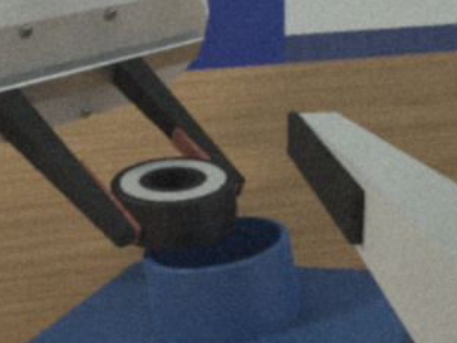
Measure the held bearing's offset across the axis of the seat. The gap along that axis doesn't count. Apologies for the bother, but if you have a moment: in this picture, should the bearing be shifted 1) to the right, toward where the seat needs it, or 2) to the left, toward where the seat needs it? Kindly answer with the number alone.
1
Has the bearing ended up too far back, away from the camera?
Yes
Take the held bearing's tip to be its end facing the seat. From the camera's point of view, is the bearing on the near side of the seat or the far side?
The far side.
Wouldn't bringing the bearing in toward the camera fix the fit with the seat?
Yes
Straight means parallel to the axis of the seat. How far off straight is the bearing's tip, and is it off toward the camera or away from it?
8°, away from the camera
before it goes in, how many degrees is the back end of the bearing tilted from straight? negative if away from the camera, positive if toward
+8°
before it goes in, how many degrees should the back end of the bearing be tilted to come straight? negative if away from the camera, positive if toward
-8°
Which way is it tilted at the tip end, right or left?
left
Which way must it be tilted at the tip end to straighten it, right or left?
right
